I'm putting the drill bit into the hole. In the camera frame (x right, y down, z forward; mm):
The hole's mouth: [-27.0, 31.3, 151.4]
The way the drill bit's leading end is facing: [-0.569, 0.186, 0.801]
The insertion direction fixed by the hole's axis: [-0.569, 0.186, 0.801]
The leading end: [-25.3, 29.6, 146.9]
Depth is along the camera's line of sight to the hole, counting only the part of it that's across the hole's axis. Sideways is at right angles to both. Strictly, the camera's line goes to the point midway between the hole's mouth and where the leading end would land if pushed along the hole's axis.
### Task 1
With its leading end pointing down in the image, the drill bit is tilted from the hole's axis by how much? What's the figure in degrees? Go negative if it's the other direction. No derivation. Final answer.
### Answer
0

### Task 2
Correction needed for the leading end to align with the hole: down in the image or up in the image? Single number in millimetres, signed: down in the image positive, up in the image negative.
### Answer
0.7

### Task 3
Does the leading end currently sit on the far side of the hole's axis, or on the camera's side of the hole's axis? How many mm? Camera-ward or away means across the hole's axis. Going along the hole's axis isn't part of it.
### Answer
1.2 mm to the camera's side

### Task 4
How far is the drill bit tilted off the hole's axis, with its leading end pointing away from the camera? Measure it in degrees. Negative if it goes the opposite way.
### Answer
0
